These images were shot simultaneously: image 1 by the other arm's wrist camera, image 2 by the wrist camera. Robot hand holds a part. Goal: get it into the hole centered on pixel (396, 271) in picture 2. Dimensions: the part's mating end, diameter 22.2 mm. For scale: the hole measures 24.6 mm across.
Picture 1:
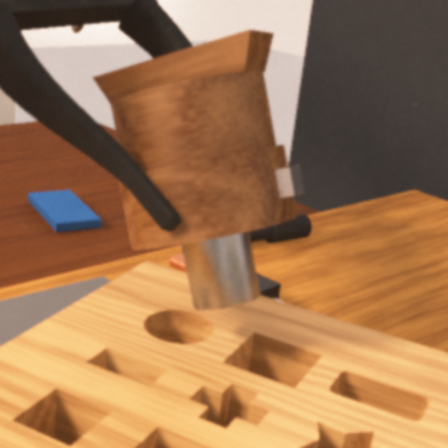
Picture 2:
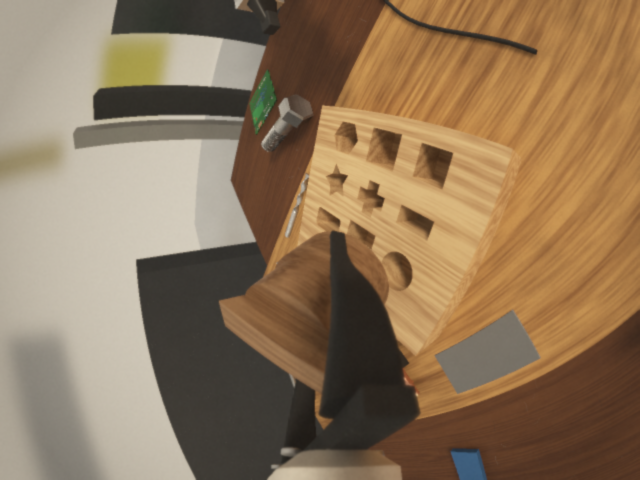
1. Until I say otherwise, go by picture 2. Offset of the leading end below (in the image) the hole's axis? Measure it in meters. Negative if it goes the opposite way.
-0.014
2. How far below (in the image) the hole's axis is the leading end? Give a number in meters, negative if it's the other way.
-0.014
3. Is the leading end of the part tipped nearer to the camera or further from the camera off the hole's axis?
further
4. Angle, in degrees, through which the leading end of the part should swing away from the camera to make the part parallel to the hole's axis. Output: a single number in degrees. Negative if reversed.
-11
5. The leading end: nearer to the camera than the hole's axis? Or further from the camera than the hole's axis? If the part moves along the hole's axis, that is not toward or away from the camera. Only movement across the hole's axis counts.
further
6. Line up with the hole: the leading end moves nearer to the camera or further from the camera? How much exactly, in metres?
nearer, 0.011 m
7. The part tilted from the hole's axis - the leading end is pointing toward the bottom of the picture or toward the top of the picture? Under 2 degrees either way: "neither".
up
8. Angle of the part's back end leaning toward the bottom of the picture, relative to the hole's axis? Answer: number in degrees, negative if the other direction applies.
21
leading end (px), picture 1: x=227, y=302
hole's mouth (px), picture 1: x=179, y=326
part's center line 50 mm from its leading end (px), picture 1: x=198, y=149
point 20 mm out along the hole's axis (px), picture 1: x=184, y=273
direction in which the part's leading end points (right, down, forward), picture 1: [0.19, 0.97, 0.12]
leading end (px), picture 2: x=359, y=258
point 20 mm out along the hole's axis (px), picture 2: x=374, y=279
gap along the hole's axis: 0.016 m
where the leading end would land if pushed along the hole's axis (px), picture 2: x=376, y=253
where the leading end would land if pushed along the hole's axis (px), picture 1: x=222, y=344
